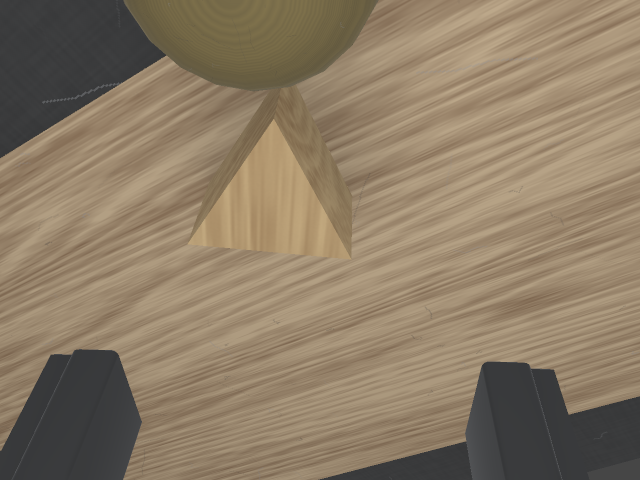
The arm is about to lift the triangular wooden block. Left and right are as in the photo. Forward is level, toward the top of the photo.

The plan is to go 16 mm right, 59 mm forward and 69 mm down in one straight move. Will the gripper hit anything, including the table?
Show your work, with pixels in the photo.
Path of the gripper's tip: (299, 394) to (378, 22)
Height above the table: 84 mm to 14 mm
After 67 mm, a finger hits the ball at (191, 64).
Answer: Yes
